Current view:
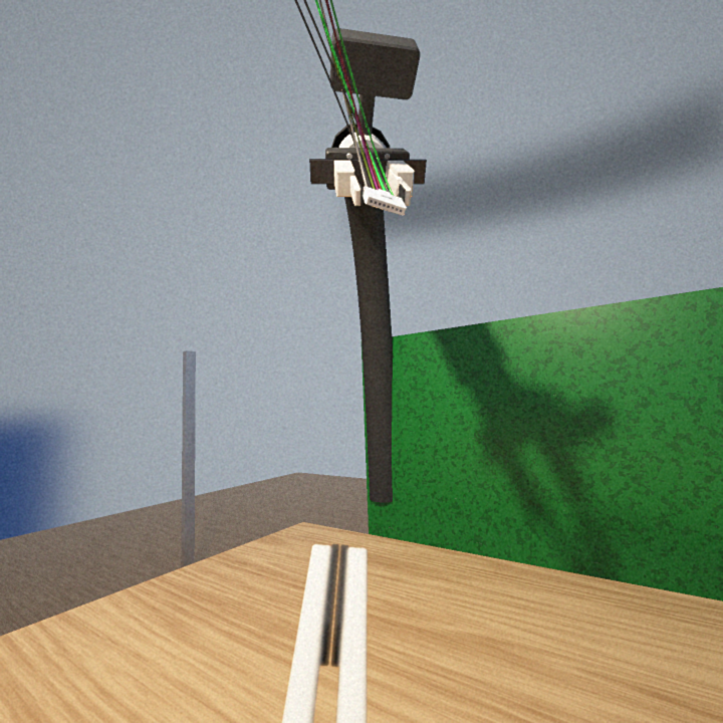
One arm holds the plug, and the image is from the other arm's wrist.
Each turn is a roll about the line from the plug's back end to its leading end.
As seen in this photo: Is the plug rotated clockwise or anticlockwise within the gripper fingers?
clockwise
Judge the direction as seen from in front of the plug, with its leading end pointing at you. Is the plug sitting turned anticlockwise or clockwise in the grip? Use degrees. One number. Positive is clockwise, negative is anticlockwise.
17
